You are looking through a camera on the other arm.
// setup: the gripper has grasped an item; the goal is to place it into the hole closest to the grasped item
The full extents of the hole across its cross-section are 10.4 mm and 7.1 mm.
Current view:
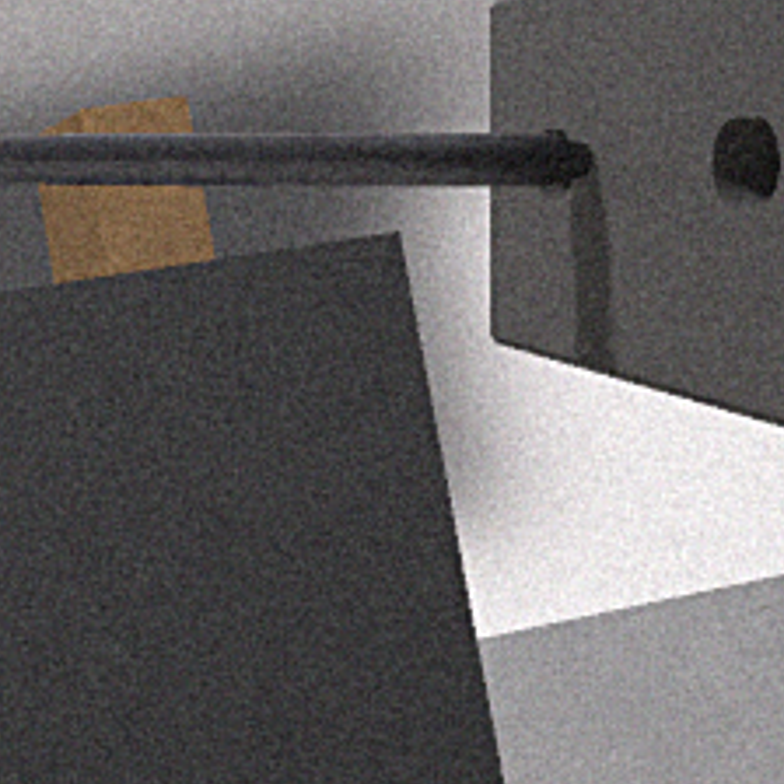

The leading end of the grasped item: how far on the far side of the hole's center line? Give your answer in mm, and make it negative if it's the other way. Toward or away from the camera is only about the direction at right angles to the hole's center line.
-8

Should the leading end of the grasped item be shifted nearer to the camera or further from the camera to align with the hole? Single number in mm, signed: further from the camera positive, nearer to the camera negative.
8

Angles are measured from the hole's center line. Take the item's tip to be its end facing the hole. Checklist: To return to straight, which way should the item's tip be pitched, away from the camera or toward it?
The tip should be pitched 3° away from the camera.

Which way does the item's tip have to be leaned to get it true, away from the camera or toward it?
Away

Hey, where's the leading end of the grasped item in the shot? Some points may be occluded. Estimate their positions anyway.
[582, 159]

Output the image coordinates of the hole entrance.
[552, 164]

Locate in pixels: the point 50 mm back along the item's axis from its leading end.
[59, 159]

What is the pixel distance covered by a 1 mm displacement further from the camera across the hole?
3.9

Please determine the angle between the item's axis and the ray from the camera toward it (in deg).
71°

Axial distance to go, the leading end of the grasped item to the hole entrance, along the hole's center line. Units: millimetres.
0 mm

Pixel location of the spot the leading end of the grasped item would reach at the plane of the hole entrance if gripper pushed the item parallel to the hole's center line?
[585, 159]
